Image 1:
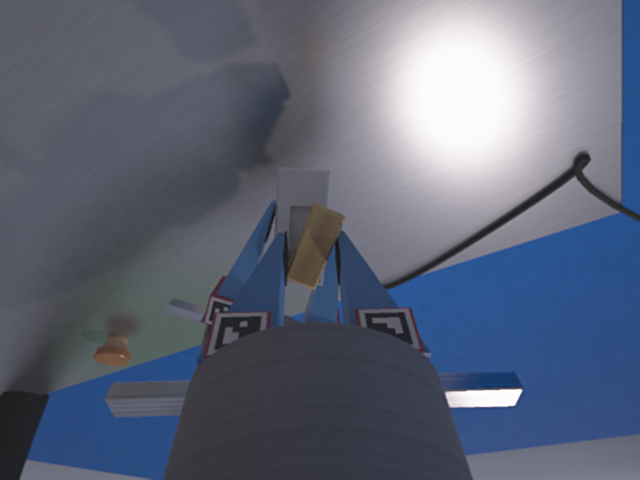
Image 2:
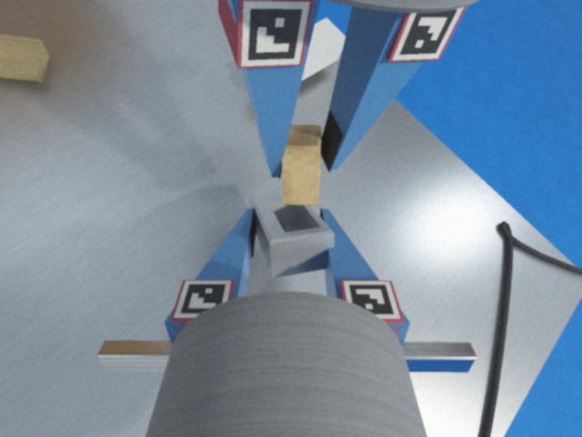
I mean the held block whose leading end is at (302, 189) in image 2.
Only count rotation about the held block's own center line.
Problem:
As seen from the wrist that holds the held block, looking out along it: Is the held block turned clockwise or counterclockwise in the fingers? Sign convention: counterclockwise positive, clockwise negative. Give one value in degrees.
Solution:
-24
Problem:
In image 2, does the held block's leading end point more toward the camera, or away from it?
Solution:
away
